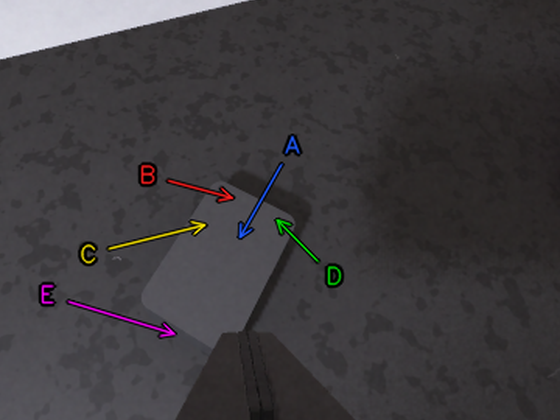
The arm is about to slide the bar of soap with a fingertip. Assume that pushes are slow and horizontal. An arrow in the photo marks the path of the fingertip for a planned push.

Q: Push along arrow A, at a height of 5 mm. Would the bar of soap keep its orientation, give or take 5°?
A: Yes.
